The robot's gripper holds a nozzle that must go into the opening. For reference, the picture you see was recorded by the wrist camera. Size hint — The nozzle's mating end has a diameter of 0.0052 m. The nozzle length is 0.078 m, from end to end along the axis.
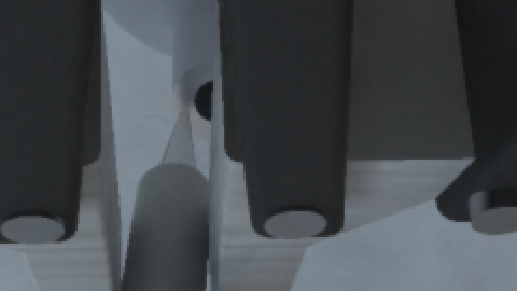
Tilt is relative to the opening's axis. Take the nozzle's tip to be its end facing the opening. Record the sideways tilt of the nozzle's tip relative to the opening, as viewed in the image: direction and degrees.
Right, 4°
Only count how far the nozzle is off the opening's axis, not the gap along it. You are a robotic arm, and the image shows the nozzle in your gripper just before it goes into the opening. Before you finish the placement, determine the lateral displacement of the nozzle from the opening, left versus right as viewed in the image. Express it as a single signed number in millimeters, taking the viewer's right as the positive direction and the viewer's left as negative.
-4 mm
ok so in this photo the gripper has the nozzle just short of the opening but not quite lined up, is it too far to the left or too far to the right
too far to the left
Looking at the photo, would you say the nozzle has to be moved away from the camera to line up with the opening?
No
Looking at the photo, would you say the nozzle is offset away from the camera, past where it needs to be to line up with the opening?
Yes
